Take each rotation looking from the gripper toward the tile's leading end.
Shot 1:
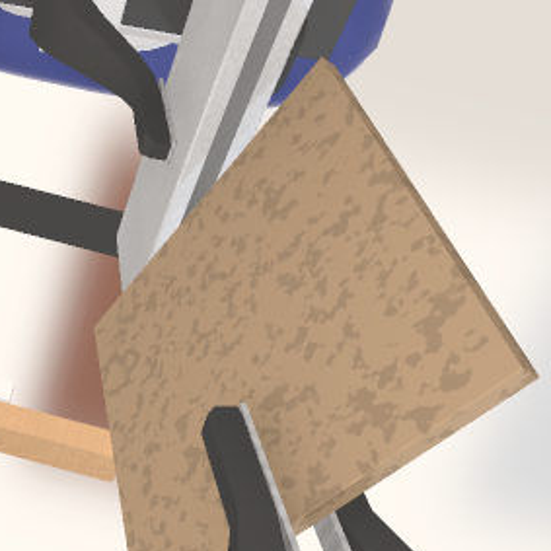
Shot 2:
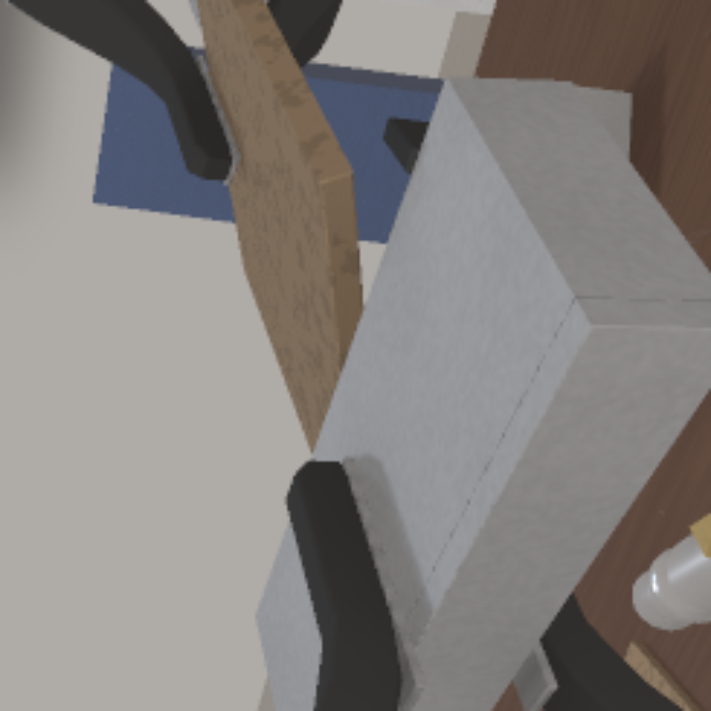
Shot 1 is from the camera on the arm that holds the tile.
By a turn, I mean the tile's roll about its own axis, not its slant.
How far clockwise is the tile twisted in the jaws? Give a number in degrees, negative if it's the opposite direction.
26.8

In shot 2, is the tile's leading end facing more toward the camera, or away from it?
Toward
